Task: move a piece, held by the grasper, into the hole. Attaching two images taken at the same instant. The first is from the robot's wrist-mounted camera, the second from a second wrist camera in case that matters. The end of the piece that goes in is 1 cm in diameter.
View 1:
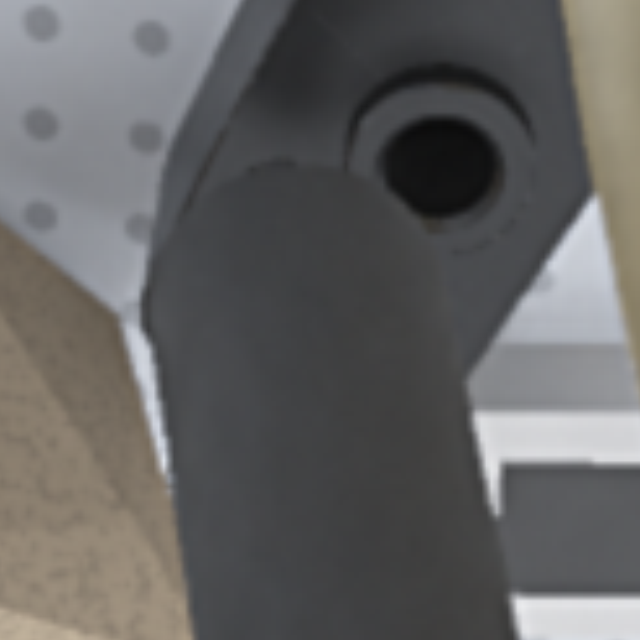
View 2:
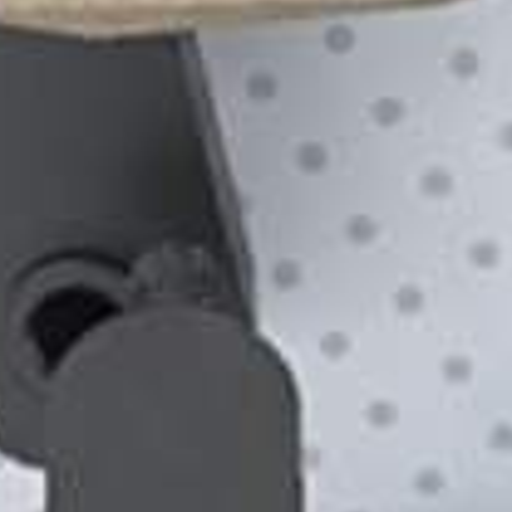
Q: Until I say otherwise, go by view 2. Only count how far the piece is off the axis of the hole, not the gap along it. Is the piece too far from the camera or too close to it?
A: Too close to the camera, by 11.6 mm.
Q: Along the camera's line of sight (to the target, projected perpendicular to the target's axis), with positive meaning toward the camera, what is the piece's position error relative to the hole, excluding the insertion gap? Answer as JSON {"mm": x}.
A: {"mm": 11.6}
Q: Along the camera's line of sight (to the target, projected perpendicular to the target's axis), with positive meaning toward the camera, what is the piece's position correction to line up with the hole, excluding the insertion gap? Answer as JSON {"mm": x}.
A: {"mm": -11.6}
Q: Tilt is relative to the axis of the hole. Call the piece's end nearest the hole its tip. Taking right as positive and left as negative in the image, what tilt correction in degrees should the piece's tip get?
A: 4°
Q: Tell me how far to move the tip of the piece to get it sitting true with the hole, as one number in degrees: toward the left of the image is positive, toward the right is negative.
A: -4°
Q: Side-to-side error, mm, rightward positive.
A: 9.9 mm
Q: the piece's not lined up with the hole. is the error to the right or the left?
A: to the right
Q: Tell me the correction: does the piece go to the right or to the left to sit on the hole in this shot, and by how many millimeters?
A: To the left, 9.9 millimeters
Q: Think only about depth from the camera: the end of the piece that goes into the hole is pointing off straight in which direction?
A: Toward the camera
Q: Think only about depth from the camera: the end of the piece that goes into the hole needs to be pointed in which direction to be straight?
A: Away from the camera
